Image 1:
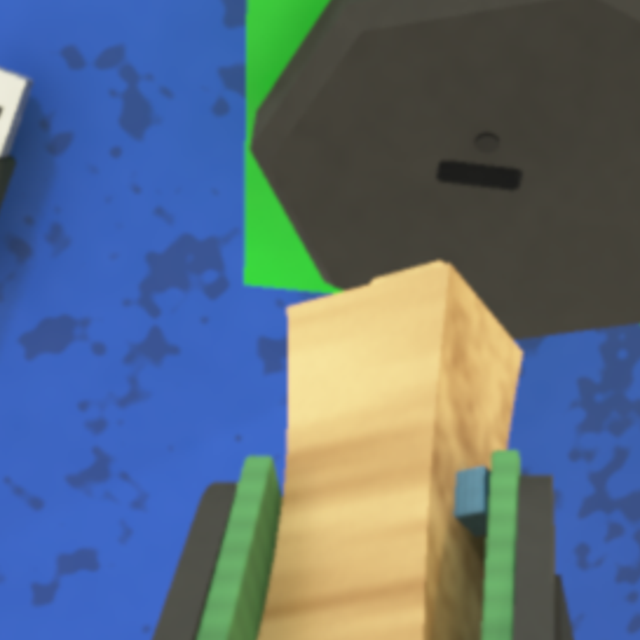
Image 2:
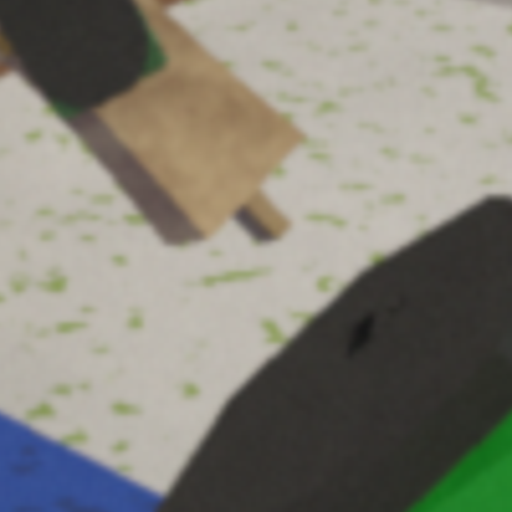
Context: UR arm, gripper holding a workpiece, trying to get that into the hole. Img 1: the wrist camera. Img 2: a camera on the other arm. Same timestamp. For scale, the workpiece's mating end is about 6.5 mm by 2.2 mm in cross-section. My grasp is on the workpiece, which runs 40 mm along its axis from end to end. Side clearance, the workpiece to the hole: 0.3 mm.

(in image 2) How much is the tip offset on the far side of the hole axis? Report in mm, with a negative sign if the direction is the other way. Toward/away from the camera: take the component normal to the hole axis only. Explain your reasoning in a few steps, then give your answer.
Image 2: tip at (275, 233), hole at (361, 334)
Image 1: tip at (412, 277), hole at (479, 175)
Let g be the gap along the axis, d the offset away from image 2's camera, and s the offset to the right in image 2
s ≈ 0.5 mm
In image 2 it looks 11.6 mm out along the axis: 0.97 g + 0.26 d = 11.6
In image 1 it looks -5.1 mm across the axis (right is positive): -0.98 d - 0.2 s = -5.1
Solving: g = 10.6 mm, d = 5.1 mm
So: 5.1
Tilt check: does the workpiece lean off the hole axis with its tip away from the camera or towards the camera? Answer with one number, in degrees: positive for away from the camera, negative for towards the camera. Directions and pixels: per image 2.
-1
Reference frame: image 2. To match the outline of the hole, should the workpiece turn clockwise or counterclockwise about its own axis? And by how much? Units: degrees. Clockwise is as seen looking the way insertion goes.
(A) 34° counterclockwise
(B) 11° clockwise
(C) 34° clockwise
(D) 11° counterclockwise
C
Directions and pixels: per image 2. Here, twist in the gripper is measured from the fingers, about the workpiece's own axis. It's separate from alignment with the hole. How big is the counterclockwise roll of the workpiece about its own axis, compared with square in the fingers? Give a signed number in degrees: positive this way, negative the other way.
21
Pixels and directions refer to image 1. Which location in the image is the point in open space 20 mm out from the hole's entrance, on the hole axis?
(475, 372)
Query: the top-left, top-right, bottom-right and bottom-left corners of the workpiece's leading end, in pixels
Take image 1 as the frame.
(369, 279), (443, 259), (455, 274), (383, 294)
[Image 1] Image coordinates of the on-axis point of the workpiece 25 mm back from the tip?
(389, 576)
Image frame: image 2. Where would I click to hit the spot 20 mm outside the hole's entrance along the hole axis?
(206, 166)
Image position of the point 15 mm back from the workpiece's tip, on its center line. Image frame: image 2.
(155, 110)
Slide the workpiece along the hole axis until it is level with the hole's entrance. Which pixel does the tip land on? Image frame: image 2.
(354, 319)
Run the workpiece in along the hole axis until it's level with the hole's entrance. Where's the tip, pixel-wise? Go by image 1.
(418, 178)
